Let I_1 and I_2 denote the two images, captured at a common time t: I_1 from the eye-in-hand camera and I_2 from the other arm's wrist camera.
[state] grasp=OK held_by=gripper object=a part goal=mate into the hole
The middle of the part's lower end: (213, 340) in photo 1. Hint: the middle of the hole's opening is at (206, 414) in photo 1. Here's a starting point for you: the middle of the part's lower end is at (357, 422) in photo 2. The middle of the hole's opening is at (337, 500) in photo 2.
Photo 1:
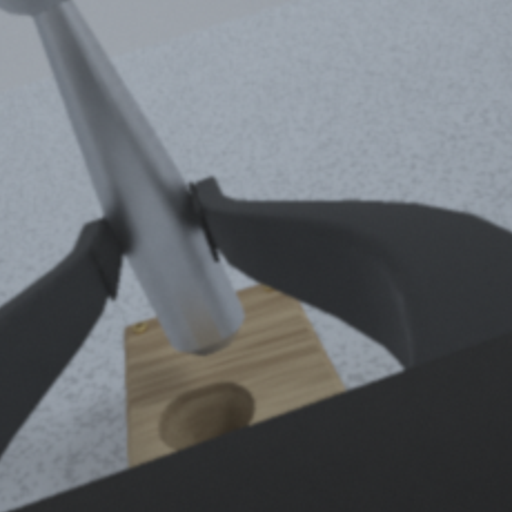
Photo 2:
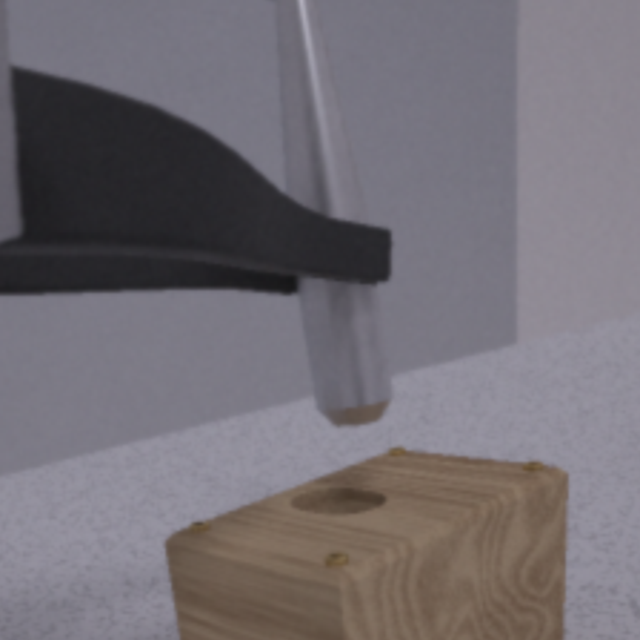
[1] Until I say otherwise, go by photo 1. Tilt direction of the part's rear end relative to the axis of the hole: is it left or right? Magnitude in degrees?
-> left, 5.9 degrees
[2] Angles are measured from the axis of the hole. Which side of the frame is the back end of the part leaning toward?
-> Left
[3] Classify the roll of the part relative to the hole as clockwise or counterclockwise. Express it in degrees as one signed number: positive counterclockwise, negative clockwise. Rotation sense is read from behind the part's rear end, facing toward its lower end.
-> 0.1
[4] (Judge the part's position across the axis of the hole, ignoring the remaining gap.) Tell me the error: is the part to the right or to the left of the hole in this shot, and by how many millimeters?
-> To the right, 7 millimeters
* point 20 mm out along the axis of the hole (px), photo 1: (179, 341)
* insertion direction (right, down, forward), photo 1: [0.30, 0.90, 0.30]
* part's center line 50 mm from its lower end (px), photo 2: (317, 151)
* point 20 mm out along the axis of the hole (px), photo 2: (330, 407)
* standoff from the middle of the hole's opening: 17 mm
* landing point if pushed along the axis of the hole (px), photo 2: (362, 504)
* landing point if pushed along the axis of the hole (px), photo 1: (235, 404)
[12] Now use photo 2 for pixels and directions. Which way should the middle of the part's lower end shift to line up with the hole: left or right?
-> left
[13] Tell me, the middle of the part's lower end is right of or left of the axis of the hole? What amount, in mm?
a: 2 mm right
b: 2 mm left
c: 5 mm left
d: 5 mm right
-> d
